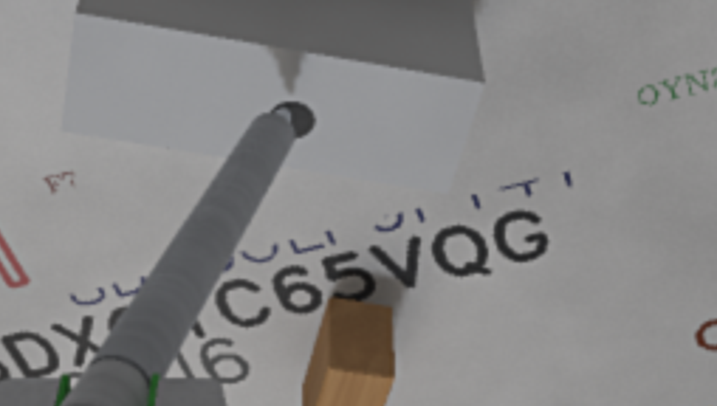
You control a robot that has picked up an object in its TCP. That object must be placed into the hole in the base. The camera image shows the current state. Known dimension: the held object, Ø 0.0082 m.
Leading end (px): (287, 108)
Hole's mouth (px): (291, 120)
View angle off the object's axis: 21°
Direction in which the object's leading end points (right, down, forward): [0.16, -0.28, 0.95]
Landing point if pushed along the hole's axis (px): (288, 99)
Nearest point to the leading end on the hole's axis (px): (291, 129)

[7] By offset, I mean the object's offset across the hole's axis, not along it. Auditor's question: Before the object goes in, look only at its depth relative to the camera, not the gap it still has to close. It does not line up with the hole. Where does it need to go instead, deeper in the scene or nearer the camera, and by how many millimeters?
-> Deeper in the scene, 5 mm

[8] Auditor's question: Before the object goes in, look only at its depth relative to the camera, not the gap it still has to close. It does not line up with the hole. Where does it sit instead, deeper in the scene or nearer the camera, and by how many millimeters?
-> Nearer the camera, 5 mm

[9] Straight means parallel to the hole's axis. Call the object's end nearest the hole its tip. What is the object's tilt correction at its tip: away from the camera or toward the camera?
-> The tip needs 18° toward the camera.

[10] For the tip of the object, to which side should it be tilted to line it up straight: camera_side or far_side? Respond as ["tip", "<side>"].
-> ["tip", "camera_side"]

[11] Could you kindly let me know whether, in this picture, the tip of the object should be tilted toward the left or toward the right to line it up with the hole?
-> The tip should be tilted toward the left.

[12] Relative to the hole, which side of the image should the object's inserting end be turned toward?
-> Left

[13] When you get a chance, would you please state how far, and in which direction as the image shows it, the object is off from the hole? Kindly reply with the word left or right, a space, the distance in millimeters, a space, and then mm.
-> left 1 mm

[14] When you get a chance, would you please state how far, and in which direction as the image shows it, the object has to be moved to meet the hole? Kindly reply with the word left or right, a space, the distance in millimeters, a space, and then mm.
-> right 1 mm
